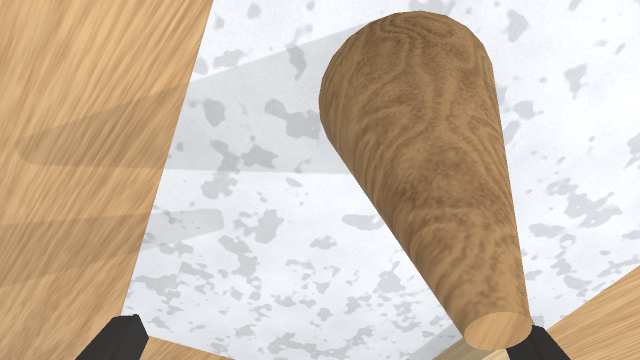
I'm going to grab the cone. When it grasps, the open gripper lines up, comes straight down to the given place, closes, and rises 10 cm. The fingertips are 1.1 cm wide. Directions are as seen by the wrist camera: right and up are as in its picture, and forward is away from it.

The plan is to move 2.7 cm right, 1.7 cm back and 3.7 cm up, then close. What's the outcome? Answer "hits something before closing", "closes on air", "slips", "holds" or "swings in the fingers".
holds
